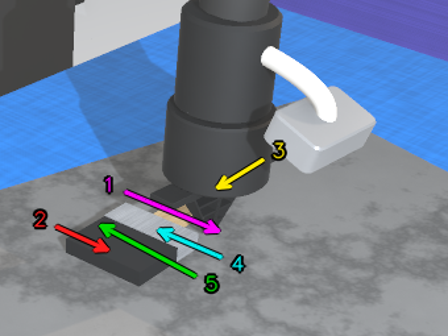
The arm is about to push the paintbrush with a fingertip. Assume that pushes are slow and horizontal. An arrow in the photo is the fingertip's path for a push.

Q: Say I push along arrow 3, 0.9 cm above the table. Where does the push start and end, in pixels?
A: From (262, 160) to (218, 187)

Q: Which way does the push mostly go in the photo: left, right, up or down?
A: left

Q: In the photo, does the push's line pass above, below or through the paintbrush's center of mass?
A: Through it

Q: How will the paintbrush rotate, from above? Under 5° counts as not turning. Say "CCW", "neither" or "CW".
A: neither
